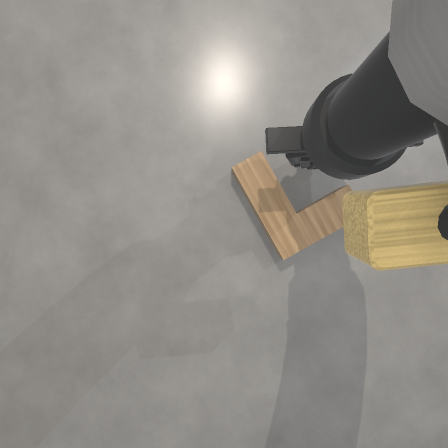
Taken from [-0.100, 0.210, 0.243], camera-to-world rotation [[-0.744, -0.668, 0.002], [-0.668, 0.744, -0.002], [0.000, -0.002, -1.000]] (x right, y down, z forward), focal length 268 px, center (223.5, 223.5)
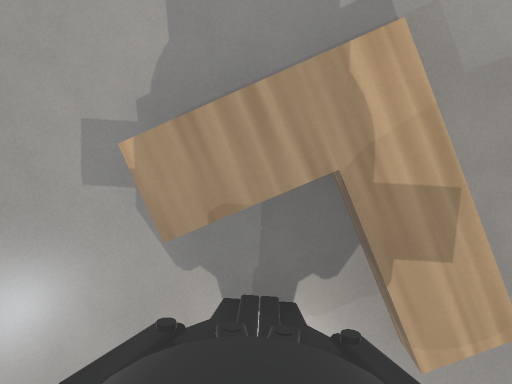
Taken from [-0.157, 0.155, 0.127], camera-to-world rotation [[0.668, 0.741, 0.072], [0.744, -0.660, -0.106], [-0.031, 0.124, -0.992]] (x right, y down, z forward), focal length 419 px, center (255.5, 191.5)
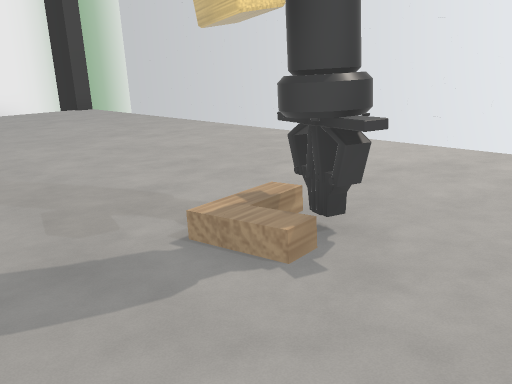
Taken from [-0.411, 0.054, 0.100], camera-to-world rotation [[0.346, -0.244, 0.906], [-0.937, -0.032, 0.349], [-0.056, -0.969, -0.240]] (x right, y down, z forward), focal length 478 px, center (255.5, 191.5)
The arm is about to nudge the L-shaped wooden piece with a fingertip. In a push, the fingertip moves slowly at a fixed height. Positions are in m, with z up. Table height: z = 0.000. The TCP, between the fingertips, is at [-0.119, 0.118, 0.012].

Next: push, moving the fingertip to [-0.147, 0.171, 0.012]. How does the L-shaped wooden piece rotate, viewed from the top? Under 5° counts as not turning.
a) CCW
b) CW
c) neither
b

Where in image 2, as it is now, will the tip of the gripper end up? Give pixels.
[336, 125]

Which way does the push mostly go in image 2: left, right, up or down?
up

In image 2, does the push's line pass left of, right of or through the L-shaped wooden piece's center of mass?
Left of it

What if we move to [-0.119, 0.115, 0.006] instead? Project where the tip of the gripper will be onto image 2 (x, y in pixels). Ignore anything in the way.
[252, 320]
